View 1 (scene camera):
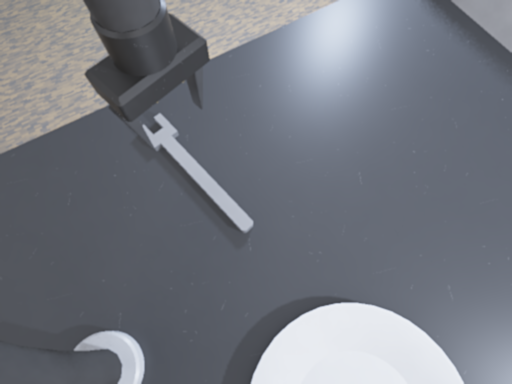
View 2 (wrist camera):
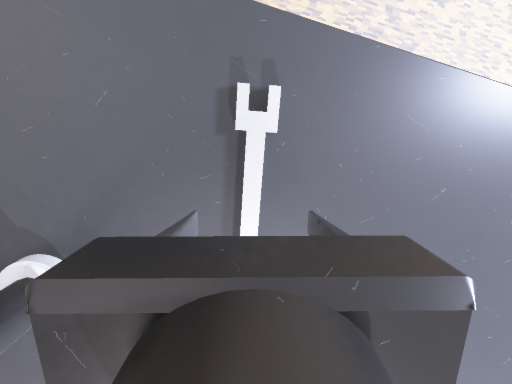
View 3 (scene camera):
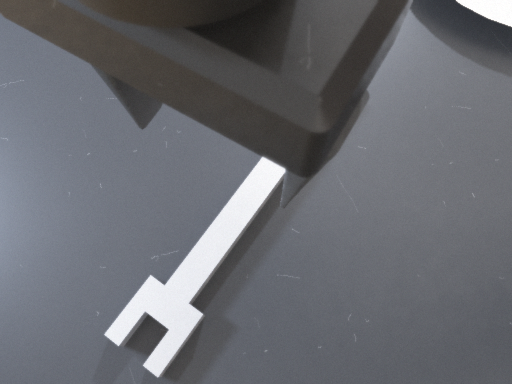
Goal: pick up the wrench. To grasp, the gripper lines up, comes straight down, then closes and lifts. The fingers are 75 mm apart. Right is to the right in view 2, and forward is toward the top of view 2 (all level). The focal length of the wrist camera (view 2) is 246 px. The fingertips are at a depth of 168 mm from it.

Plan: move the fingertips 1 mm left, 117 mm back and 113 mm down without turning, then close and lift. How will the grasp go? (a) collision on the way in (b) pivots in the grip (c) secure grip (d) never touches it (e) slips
b

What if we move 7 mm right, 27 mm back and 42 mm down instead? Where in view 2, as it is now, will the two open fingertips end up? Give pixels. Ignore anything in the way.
[218, 235] and [304, 234]

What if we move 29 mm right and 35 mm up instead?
[237, 244] and [374, 243]

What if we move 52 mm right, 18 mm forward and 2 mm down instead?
[274, 195] and [384, 195]

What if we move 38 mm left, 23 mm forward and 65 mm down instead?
[170, 174] and [252, 174]
